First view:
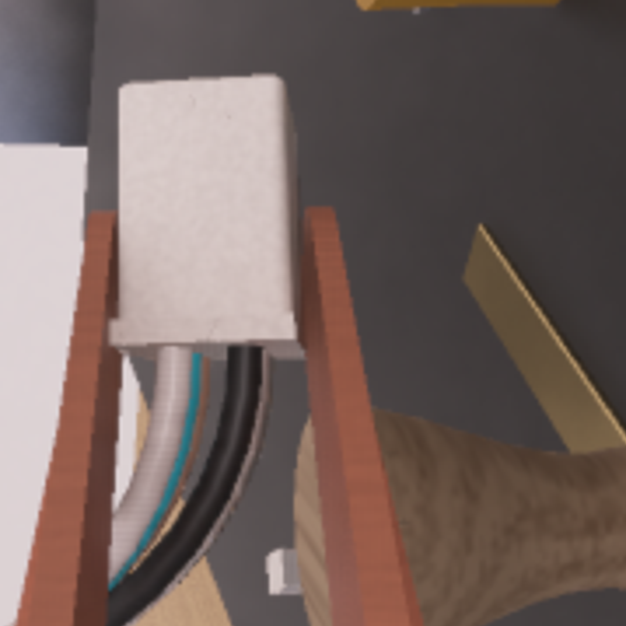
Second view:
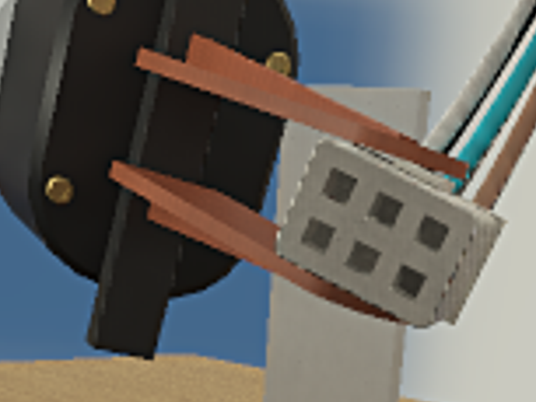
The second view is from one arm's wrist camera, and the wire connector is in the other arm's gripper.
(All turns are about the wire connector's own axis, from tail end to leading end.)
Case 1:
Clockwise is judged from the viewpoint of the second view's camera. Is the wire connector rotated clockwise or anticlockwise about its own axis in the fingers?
clockwise
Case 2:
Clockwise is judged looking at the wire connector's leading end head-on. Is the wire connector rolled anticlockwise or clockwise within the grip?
clockwise
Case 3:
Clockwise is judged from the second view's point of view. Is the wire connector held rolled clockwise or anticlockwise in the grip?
clockwise
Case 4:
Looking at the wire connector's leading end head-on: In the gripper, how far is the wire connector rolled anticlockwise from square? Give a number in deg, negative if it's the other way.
-7.2
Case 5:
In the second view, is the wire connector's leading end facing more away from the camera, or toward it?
toward
